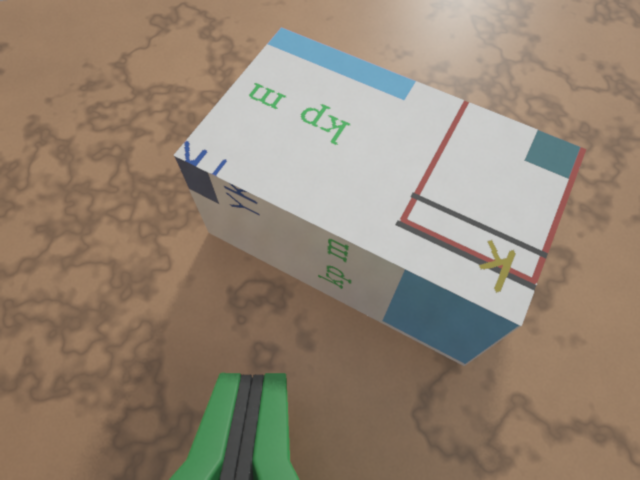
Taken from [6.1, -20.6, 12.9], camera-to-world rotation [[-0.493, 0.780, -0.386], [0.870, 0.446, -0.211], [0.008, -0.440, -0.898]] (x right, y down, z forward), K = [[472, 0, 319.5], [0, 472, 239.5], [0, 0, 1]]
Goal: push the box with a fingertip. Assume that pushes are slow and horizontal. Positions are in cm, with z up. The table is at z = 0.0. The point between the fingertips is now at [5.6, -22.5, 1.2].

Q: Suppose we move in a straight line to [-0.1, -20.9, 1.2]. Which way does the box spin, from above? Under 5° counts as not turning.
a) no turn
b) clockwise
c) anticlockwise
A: c

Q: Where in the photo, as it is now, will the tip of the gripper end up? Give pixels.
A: [418, 249]
